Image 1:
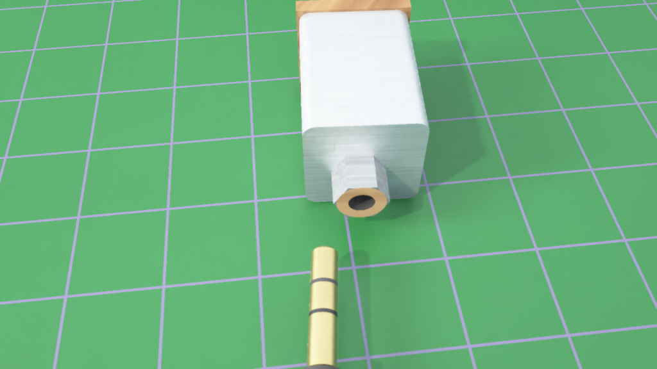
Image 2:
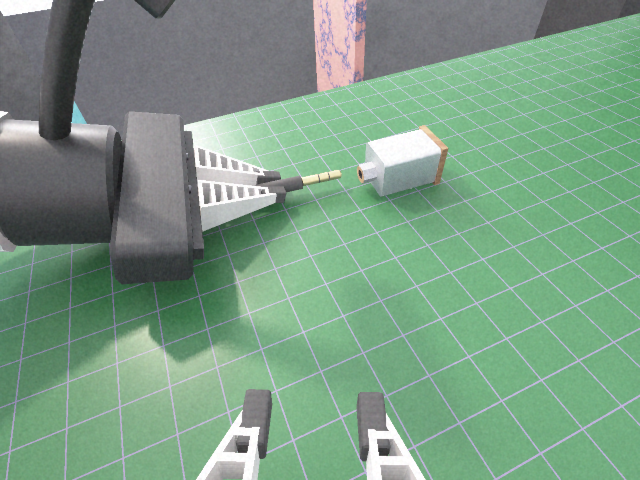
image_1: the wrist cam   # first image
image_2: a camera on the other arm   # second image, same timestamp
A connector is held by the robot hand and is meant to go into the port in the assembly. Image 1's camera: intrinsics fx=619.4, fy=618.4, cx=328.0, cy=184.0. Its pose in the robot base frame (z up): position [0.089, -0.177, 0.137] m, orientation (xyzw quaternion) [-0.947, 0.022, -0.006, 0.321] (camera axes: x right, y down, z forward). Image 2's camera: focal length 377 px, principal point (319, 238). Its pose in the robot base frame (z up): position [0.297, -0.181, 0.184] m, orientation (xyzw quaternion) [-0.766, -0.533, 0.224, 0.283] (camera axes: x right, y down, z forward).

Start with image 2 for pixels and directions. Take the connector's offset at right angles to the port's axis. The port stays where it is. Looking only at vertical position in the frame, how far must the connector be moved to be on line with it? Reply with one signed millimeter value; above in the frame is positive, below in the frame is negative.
-4.0 mm
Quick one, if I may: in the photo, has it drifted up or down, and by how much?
Up, 4.0 mm
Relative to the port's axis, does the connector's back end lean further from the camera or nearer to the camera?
further
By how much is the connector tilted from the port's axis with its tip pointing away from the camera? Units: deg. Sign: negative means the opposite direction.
-2.9
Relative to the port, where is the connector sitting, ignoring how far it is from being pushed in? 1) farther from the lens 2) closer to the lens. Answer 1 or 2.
1
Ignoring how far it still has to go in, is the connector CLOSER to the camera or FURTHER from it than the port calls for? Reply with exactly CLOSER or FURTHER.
FURTHER
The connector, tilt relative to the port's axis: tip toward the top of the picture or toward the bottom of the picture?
down
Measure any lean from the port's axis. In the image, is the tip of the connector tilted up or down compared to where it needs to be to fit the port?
down
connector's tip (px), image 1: (324, 250)
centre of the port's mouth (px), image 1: (361, 202)
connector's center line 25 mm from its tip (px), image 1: (322, 350)
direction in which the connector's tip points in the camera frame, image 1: [0.02, -0.80, 0.61]
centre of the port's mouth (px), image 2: (360, 174)
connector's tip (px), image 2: (340, 173)
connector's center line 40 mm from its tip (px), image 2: (287, 185)
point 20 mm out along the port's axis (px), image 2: (334, 181)
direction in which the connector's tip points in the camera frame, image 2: [0.96, -0.23, 0.15]
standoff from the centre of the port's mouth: 11.5 mm
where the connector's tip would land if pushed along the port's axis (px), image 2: (355, 170)
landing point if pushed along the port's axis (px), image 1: (322, 211)
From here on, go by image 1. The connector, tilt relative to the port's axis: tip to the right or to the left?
right
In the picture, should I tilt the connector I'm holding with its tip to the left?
Yes
